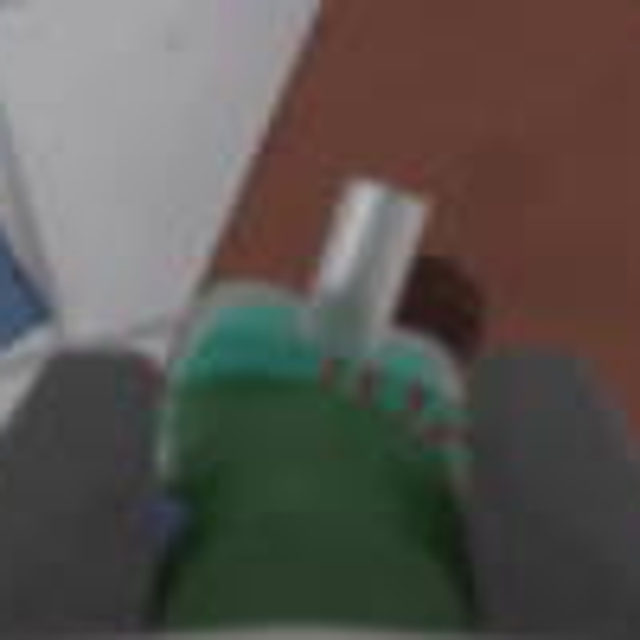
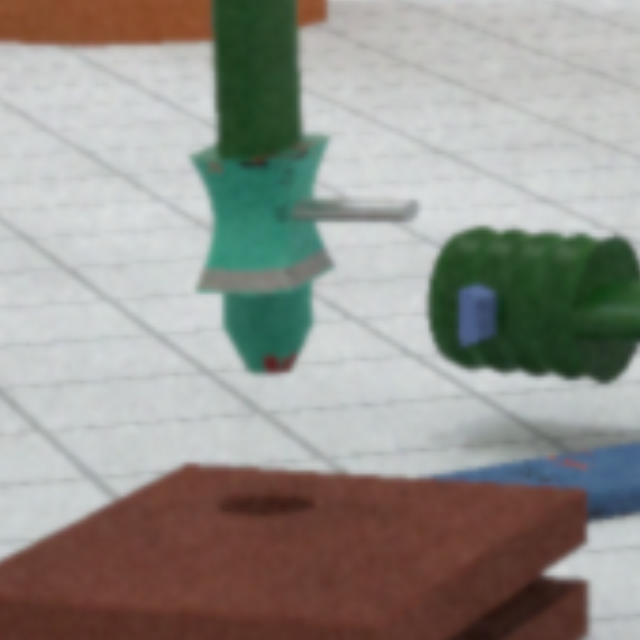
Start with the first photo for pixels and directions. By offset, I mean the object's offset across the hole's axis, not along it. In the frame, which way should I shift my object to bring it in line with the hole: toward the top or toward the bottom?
bottom
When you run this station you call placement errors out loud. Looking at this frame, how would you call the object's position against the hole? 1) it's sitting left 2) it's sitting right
1
